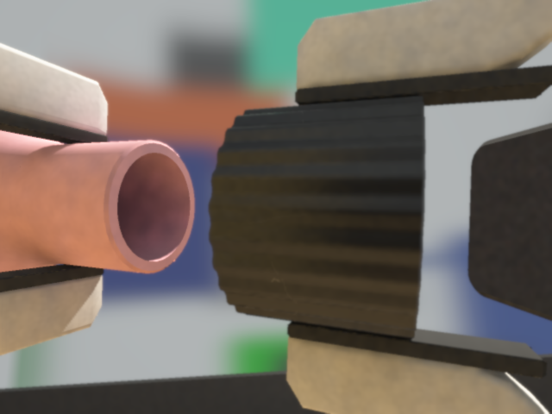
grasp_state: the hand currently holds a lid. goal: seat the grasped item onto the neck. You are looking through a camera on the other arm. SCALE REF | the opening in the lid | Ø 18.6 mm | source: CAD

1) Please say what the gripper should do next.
It's lined up and straight, so slide it straight on.
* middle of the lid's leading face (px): (260, 212)
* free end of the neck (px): (159, 207)
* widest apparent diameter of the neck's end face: 133 px
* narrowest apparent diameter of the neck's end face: 89 px
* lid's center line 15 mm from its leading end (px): (392, 216)
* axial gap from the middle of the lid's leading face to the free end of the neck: 14.4 mm
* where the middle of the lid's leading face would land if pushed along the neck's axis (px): (160, 208)
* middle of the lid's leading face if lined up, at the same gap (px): (258, 210)
